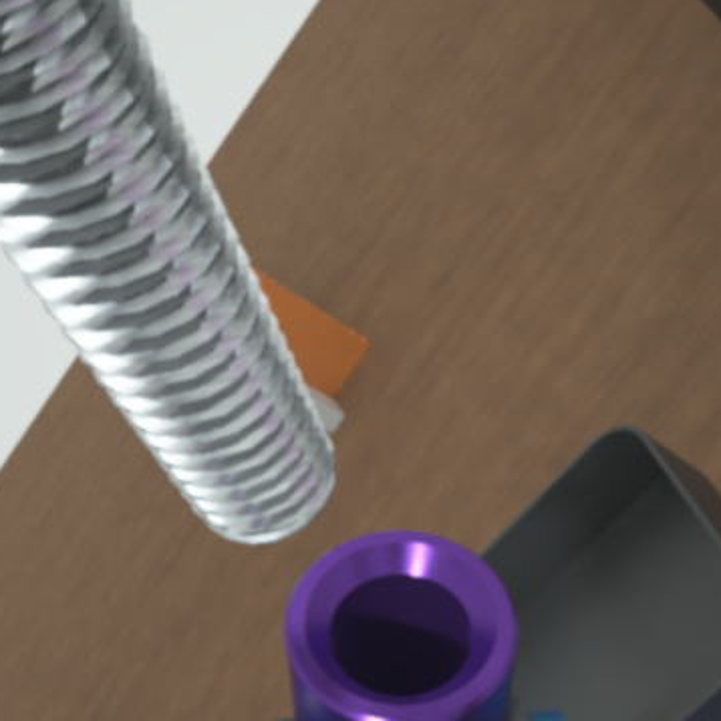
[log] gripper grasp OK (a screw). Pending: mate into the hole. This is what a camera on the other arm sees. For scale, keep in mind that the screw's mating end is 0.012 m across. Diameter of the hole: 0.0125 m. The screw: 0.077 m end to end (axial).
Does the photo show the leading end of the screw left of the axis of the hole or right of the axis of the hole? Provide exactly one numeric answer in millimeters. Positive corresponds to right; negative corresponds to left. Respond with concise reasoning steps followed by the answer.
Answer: Leading end at (267, 480), hole at (400, 617)
Gap along the axis ≈ 13.2 mm
Pushed straight in, it lands at (279, 583)
Its miss has a component of 119.6 px left
Scale that way ≈ 11.51 px/mm
Offset = 119.6 / 11.51 = 10.4 mm
Final answer: -10.4
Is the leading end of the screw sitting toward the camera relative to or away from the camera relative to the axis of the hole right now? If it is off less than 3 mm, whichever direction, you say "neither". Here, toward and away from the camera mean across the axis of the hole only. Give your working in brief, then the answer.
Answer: Leading end at (267, 480), hole at (400, 617)
Gap along the axis ≈ 13.2 mm
Pushed straight in, it lands at (279, 583)
Its miss has a component of 42.6 px away from the camera
Scale that way ≈ 9.5 px/mm
Offset = 42.6 / 9.5 = 4.5 mm
Final answer: Away
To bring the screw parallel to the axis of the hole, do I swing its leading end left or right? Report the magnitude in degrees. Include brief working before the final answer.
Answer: Leading end at (267, 480)
30 mm back along its center line: (117, 226)
If it were straight, that would be at (227, 140)
The difference has a component of 102.9 px left
At about 17.1 px/mm, that's 102.9 / 17.1 = 6.0 mm
Its back end leans asin(6.0 / 30) = 12° that way, so its leading end points right
Final answer: Left, 12°
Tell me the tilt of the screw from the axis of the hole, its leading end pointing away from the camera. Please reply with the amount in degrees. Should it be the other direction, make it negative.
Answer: +14
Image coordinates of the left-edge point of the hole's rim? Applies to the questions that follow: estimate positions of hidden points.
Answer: (328, 622)
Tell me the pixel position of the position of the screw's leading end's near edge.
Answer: (271, 544)
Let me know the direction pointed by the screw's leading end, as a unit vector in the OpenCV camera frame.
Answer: [0.20, 0.59, 0.78]
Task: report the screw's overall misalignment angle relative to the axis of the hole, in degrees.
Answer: 18°
